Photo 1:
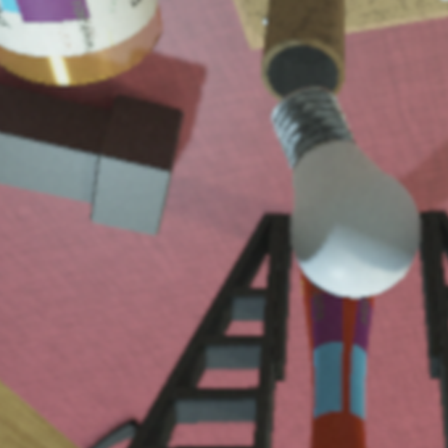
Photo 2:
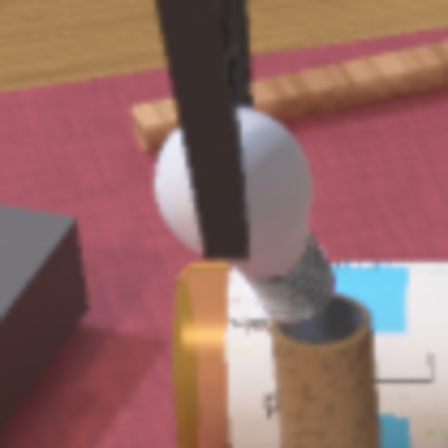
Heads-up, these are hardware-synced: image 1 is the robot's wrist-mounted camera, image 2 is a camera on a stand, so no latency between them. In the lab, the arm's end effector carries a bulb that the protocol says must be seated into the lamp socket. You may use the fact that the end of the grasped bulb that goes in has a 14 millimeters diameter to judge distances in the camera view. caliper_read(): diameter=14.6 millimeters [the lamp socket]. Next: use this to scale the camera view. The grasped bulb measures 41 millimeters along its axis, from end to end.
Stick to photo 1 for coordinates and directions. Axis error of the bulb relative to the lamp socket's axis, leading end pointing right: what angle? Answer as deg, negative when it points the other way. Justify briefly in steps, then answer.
Leading end at (303, 108)
30 mm back along its center line: (356, 234)
If it were straight, that would be at (297, 217)
The difference has a component of 61.5 px right
At about 5.56 px/mm, that's 61.5 / 5.56 = 11.1 mm
Its rear end leans asin(11.1 / 30) = 22° that way, so its leading end points left
=> -22

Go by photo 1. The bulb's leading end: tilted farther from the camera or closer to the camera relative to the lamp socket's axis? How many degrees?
closer, 14°

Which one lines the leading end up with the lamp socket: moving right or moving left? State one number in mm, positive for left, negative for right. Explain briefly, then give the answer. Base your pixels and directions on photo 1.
Leading end at (303, 108), lamp socket at (303, 75)
Gap along the axis ≈ 6.0 mm
Pushed straight in, it lands at (304, 89)
Its miss has a component of 2.0 px right
Scale that way ≈ 4.95 px/mm
Offset = 2.0 / 4.95 = 0.4 mm
=> 0.4

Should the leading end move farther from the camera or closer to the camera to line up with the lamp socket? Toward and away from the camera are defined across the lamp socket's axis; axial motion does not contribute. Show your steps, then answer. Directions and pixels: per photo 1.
Photo 1: leading end at (303, 108), lamp socket at (303, 75)
Photo 2: leading end at (296, 289), lamp socket at (320, 318)
Let g be the gap along the axis, d the offset away from photo 1's camera, and s the offset to the right in photo 1
s ≈ 0.4 mm
In photo 1 it looks 6.4 mm out along the axis: 0.59 g + 0.8 d = 6.4
In photo 2 it looks 5.0 mm out along the axis: 0.82 g + 0.09 d - 0.56 s = 5.0
Solving: g = 6.0 mm, d = 3.6 mm
=> closer
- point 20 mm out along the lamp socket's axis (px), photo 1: (299, 141)
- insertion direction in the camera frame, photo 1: [-0.02, -0.76, 0.65]
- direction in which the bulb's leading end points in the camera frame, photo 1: [-0.36, -0.85, 0.38]
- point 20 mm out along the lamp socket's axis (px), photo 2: (312, 216)
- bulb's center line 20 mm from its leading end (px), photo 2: (254, 219)
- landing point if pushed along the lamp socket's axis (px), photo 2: (299, 319)

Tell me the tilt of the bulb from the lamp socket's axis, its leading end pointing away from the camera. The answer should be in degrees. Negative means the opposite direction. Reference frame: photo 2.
20

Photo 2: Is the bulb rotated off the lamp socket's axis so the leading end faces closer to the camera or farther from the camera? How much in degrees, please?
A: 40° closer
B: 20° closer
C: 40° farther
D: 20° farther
D
